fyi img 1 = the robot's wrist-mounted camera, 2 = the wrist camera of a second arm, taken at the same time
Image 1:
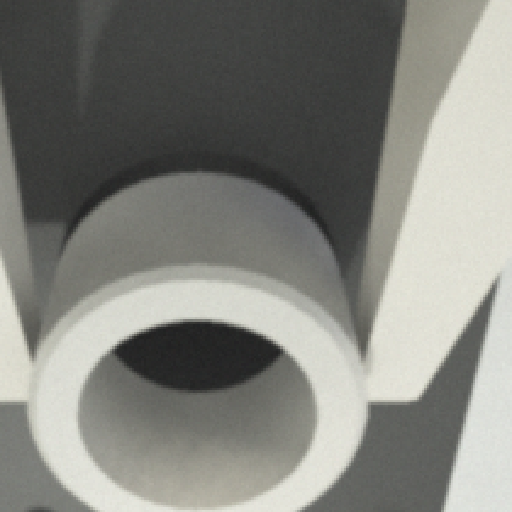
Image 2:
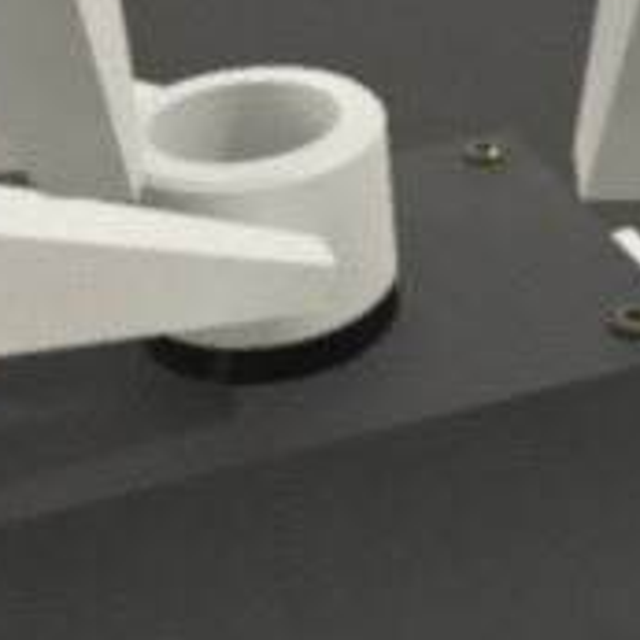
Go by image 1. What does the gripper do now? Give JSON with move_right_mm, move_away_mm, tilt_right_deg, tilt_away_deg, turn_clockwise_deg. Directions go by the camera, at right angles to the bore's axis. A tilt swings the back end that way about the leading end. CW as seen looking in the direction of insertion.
{"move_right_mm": 0.0, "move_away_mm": 0.0, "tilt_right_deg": 0, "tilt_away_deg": 0, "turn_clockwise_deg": 0}
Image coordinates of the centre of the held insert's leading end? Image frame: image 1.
(197, 310)
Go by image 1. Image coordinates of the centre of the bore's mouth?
(198, 286)
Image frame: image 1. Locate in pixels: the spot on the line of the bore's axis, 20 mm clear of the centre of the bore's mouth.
(197, 422)
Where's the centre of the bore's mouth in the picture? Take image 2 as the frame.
(268, 308)
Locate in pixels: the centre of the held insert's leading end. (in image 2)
(263, 272)
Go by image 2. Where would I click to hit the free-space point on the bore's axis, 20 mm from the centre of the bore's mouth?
(243, 119)
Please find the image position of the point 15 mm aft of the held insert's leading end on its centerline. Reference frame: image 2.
(244, 129)
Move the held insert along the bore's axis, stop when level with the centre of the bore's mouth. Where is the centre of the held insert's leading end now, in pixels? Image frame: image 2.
(268, 308)
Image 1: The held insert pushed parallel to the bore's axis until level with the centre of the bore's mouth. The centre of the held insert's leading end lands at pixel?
(197, 287)
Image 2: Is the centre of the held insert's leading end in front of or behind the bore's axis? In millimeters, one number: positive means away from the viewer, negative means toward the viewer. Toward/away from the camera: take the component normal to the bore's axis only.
0
